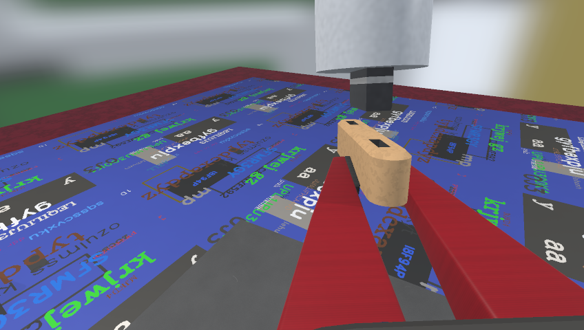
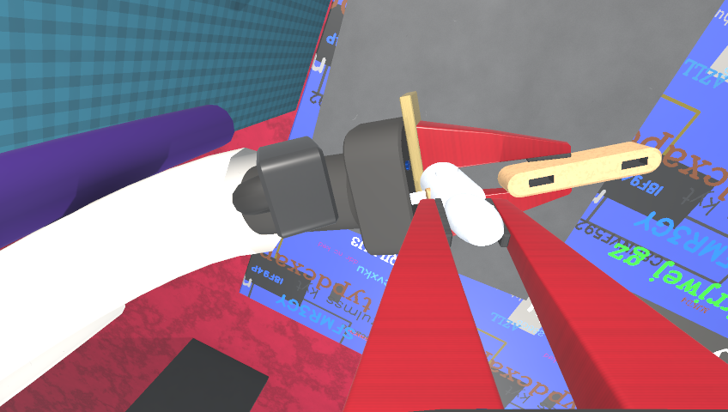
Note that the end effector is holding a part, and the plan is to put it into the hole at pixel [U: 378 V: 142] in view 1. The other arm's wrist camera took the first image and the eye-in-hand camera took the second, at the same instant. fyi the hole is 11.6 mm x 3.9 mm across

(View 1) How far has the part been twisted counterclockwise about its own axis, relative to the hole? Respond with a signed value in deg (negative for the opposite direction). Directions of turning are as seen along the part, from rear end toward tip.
-1
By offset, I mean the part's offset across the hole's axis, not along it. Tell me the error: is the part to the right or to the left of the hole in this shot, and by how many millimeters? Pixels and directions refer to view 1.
To the left, 2.5 millimeters
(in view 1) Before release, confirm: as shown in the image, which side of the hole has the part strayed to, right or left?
Left
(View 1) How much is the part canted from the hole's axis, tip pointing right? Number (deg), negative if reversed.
+2
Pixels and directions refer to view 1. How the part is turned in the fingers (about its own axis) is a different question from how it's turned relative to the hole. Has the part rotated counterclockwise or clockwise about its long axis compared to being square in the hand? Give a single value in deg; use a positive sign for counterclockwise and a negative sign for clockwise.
+11
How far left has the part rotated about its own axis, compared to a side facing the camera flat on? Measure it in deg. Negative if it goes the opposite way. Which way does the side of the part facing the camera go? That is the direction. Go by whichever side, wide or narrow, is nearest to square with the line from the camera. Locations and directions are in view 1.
-14
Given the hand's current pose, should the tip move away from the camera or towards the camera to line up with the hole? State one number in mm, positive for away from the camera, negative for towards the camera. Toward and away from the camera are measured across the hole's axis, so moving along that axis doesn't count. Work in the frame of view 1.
+52.6
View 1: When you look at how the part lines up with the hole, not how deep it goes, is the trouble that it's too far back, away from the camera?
No
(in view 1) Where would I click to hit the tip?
(368, 108)
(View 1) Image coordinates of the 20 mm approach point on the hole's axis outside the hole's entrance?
(382, 80)
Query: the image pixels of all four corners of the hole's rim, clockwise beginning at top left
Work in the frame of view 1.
(368, 139), (379, 139), (390, 147), (378, 147)
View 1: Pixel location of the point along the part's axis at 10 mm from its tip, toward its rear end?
(369, 35)
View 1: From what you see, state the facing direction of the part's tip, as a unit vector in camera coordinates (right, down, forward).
[0.04, 0.97, 0.25]
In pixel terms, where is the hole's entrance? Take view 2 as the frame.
(541, 181)
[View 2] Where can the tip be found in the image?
(438, 177)
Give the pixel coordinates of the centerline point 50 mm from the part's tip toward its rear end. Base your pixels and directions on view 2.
(475, 222)
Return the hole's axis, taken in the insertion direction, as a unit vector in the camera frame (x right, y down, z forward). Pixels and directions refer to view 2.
[0.00, -0.34, 0.94]
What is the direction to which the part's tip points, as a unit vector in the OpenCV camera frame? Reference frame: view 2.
[-0.03, -0.32, 0.95]
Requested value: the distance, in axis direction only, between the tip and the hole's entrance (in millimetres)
17.3 mm
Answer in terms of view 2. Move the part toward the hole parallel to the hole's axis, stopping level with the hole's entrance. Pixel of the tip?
(431, 166)
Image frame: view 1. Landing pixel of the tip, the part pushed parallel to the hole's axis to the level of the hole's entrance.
(362, 213)
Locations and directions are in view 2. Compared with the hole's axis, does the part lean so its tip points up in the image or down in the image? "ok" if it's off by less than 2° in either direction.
ok
